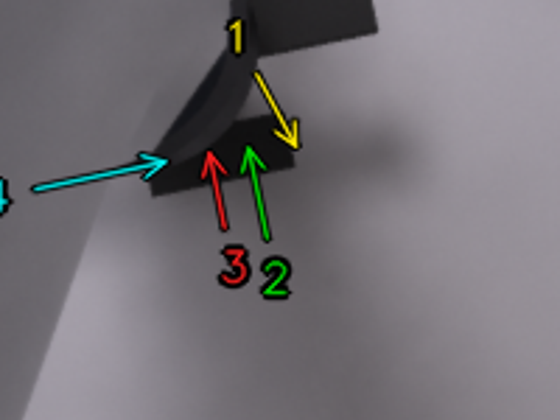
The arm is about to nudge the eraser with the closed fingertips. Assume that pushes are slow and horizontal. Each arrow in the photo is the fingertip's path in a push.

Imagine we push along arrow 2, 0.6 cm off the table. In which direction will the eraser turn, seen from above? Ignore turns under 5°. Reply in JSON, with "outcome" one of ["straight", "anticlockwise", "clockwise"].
{"outcome": "anticlockwise"}

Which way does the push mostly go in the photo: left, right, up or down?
up

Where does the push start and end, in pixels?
From [267, 238] to [248, 148]
